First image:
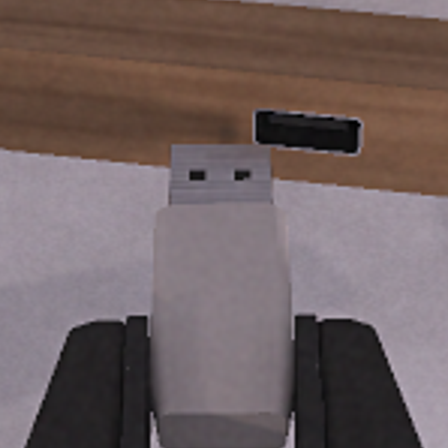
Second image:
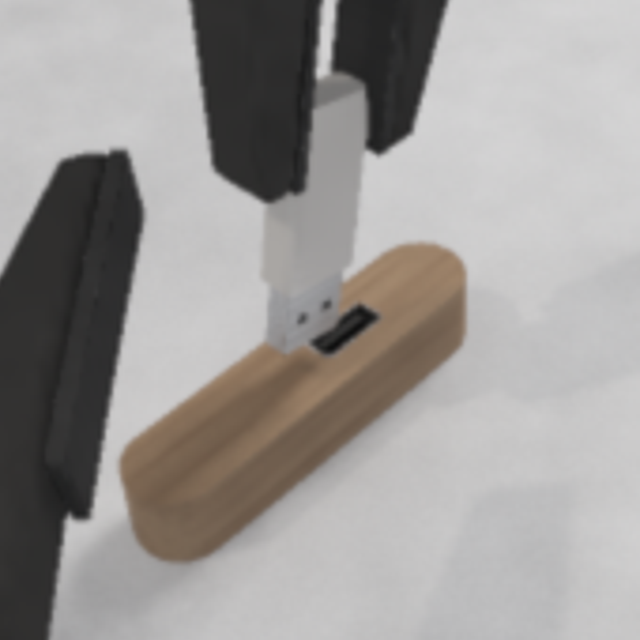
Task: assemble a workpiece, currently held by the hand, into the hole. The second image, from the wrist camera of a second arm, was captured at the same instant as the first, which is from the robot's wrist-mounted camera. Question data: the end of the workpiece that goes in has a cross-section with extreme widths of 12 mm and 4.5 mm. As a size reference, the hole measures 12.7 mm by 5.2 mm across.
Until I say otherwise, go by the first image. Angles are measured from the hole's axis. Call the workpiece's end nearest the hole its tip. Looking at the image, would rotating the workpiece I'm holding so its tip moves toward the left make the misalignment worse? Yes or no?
Yes
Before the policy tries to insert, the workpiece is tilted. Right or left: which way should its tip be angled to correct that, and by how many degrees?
Right, 10 degrees
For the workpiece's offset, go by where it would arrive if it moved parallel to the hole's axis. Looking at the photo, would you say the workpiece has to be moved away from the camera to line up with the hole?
No
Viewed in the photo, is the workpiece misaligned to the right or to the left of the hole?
Left
